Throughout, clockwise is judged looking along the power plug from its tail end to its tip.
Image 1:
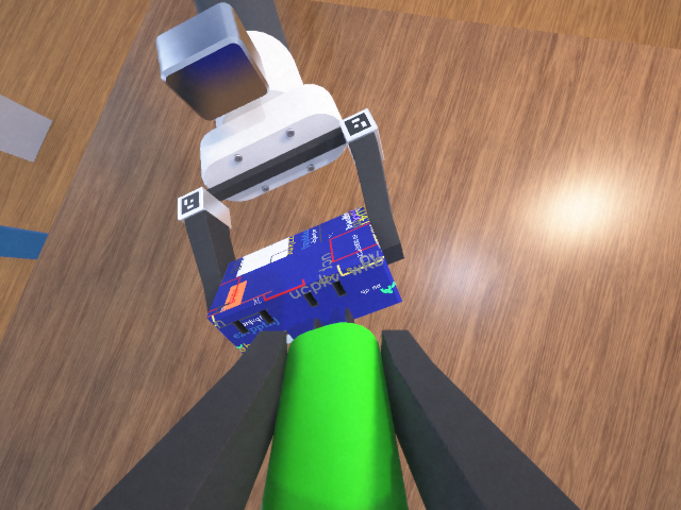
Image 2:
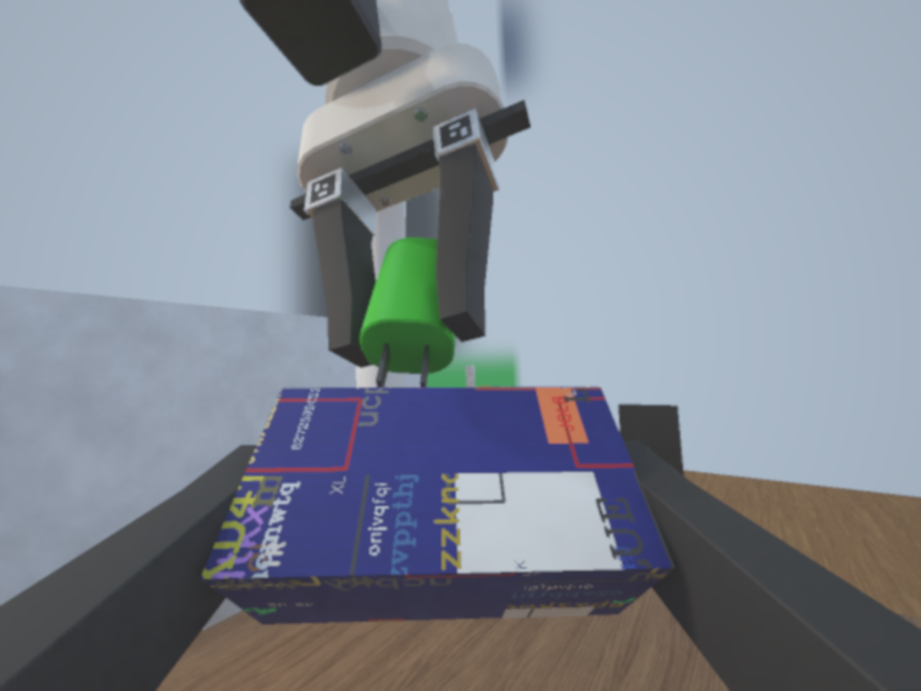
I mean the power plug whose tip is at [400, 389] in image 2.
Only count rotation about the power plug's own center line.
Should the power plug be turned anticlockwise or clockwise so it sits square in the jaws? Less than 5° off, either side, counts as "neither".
clockwise
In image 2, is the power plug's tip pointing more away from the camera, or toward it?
toward
